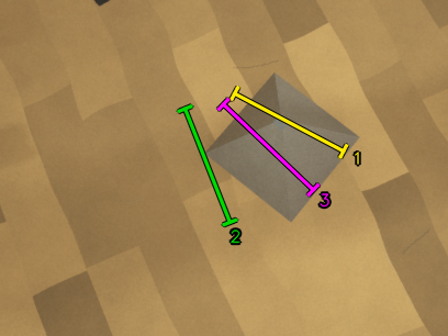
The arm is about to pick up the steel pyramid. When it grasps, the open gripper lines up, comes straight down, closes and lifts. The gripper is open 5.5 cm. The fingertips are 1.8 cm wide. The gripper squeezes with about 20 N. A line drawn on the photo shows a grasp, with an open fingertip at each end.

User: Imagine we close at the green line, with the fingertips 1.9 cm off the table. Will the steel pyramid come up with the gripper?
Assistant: No.
